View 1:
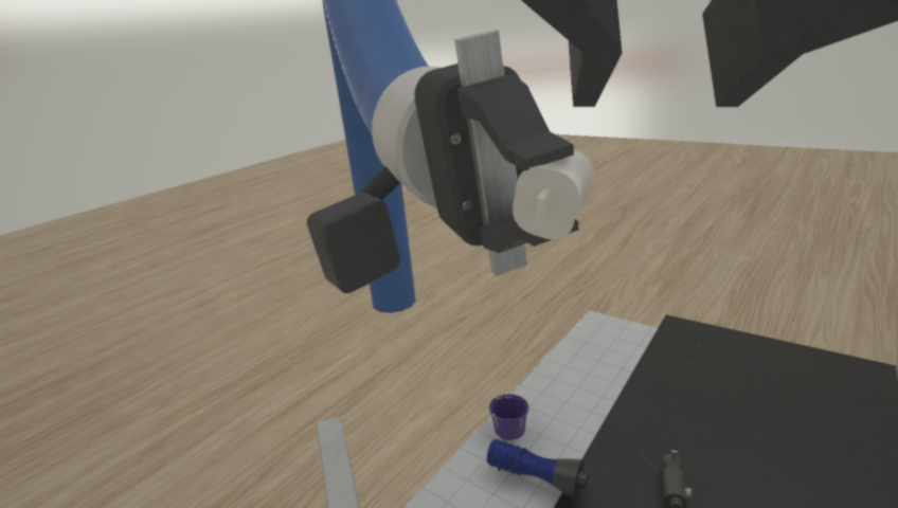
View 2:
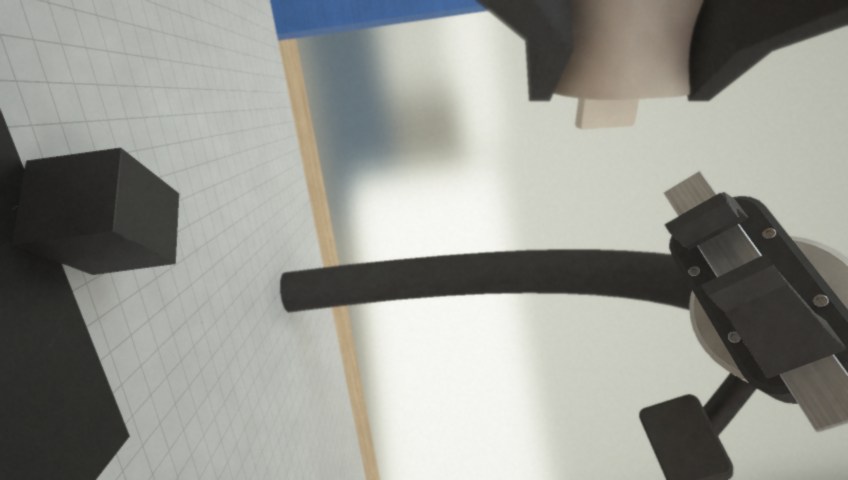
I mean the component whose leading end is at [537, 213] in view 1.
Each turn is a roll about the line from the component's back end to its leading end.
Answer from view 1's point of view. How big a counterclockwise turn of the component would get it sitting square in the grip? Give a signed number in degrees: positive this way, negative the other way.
16

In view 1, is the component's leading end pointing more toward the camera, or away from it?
toward
